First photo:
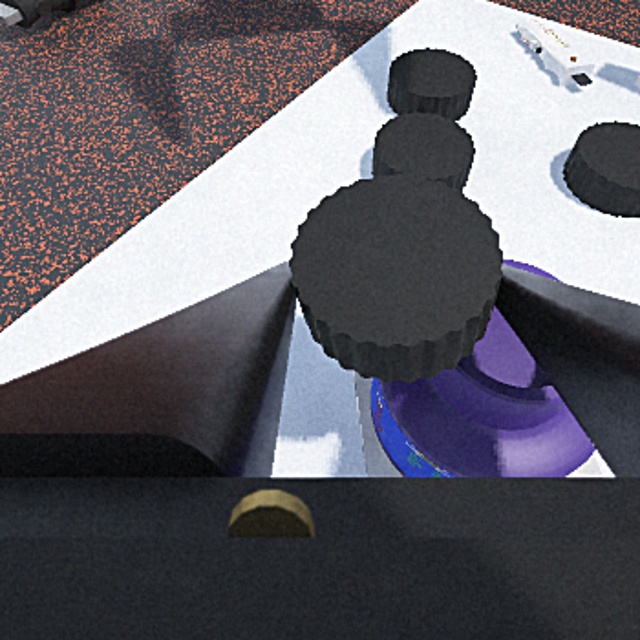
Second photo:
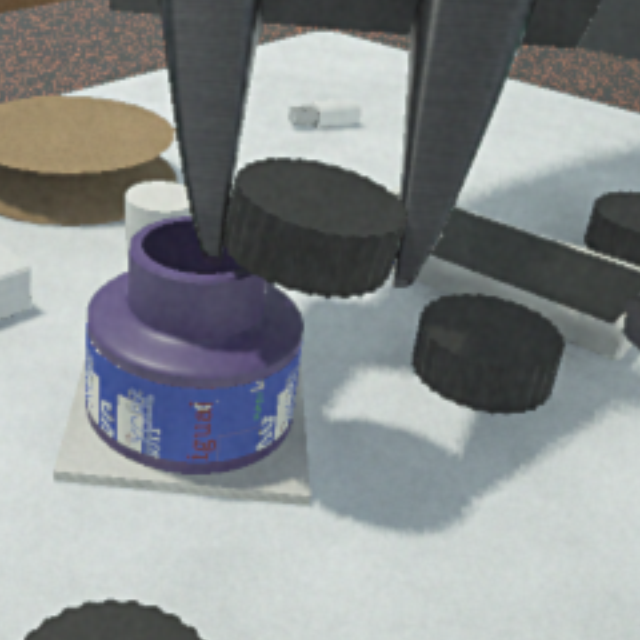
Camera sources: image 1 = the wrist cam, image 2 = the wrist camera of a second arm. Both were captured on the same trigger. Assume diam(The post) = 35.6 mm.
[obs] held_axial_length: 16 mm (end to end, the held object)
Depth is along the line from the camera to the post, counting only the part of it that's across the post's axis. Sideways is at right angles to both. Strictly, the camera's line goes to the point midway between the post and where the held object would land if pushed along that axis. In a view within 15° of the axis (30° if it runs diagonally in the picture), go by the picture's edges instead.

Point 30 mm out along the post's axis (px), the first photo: x=567, y=237
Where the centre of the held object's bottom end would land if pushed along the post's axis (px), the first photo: x=392, y=302
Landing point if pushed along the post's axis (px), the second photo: x=303, y=268
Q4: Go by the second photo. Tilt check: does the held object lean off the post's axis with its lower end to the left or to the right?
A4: Left
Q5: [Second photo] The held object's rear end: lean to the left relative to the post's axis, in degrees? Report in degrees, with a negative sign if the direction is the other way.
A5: -7
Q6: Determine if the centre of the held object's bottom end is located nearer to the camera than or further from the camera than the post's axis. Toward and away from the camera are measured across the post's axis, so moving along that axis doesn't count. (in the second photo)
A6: Nearer
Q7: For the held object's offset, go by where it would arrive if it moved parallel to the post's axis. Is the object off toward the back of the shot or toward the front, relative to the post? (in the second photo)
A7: Toward the front
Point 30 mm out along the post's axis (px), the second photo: x=207, y=133
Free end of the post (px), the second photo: x=199, y=245
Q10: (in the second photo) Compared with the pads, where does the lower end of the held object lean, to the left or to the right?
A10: Left
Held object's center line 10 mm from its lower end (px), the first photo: x=393, y=266
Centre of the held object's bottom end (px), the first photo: x=394, y=292
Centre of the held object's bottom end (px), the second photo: x=305, y=252
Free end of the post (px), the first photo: x=515, y=322
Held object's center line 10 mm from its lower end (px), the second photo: x=315, y=216
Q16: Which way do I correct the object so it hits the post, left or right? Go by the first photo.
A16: right
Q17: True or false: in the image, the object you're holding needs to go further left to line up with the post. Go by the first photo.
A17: False
